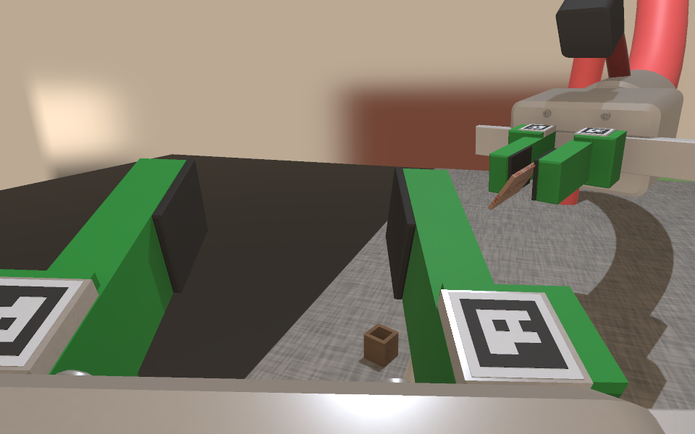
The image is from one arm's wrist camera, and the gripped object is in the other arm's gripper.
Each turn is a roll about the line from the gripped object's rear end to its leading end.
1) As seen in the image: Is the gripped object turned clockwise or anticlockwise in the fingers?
clockwise

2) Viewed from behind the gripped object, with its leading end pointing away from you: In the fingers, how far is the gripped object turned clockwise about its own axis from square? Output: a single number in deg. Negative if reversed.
-32

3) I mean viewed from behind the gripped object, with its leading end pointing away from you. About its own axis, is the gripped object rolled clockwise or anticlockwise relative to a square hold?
anticlockwise

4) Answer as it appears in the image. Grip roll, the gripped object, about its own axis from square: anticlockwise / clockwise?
clockwise
